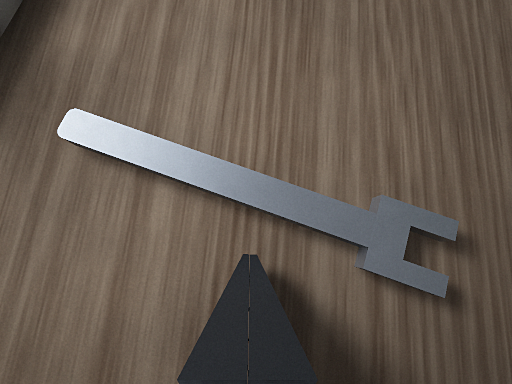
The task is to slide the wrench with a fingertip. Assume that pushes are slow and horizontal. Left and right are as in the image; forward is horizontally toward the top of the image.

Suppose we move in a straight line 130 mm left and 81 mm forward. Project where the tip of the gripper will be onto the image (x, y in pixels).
(15, 109)

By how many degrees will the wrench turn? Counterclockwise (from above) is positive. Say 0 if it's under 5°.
0
